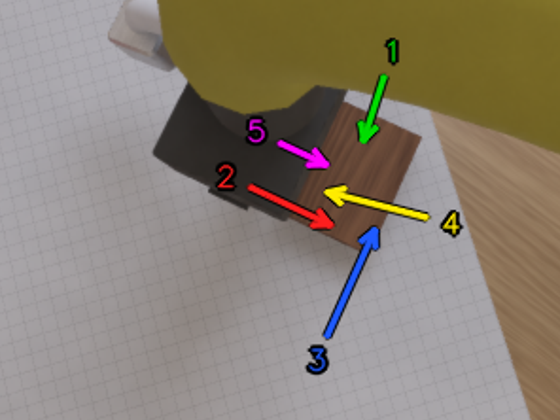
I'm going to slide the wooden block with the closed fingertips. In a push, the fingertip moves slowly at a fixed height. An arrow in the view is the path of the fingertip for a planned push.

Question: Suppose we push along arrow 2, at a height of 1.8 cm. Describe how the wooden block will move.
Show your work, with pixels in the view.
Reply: The push goes from (250, 187) to (329, 224).
In the view, it goes mostly right.
The center of mass is at (351, 177).
The push's line passes below the center of mass.
Pushing right, below the center of mass, turns it counterclockwise.
Answer: It slides, and turns counterclockwise by about 35° (seen from above).
